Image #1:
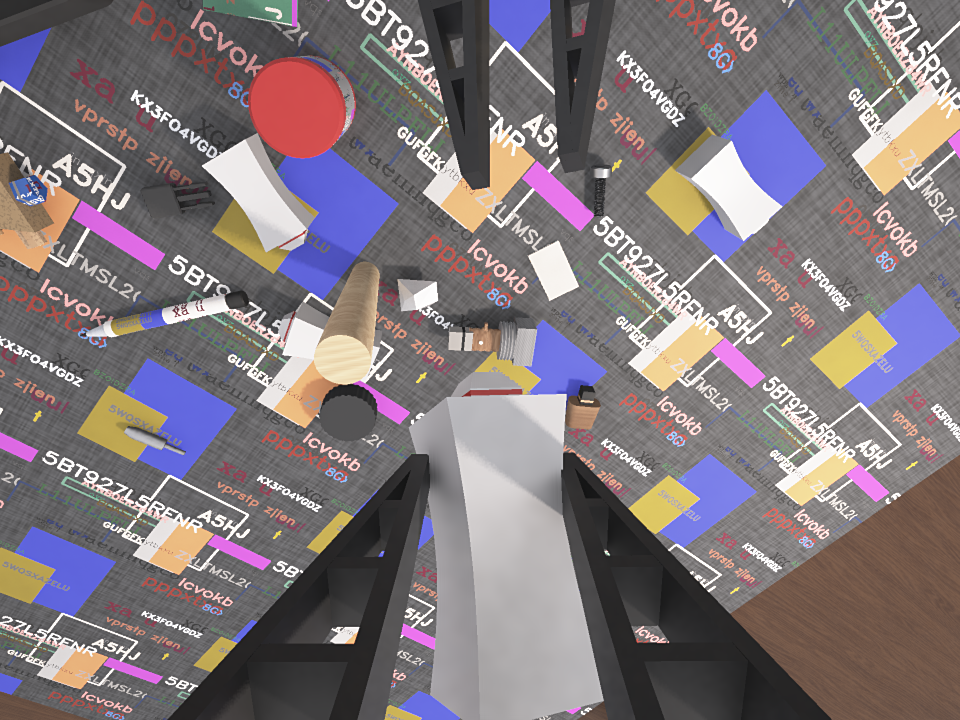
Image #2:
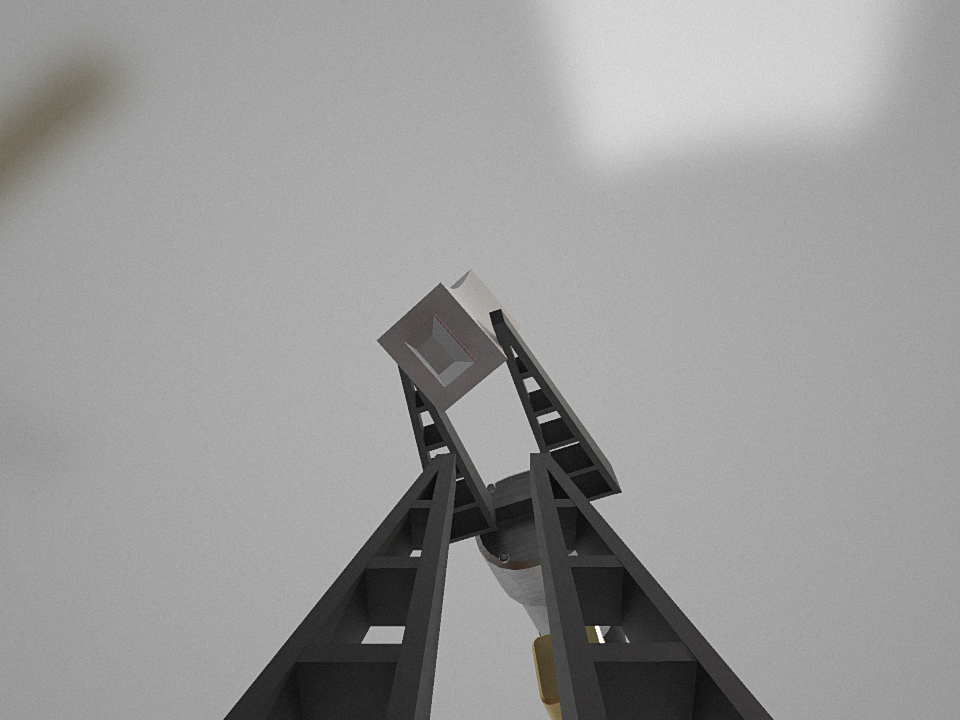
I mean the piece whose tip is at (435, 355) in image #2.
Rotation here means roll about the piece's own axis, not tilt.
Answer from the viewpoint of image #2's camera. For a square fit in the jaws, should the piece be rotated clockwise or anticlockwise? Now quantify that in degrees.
Clockwise, 22 degrees

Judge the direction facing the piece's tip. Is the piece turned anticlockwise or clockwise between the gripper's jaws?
Anticlockwise

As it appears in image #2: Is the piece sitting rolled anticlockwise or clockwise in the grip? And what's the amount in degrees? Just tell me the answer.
Anticlockwise, 22 degrees

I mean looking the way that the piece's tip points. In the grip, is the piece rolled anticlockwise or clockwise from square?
Clockwise
